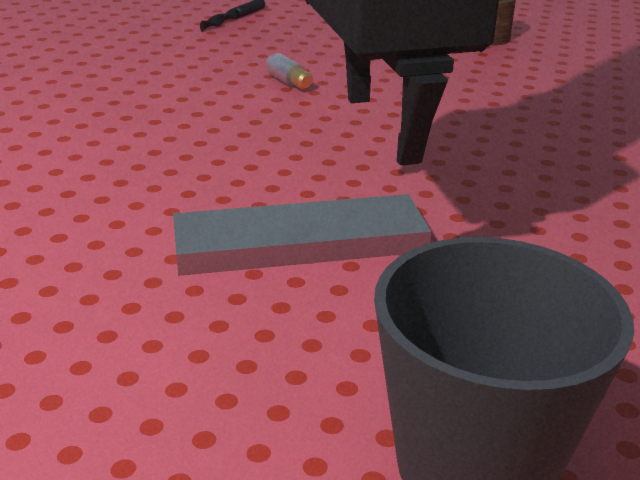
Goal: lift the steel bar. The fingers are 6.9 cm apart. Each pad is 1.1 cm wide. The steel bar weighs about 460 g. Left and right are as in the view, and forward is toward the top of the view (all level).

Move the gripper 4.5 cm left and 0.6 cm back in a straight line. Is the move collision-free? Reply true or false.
true
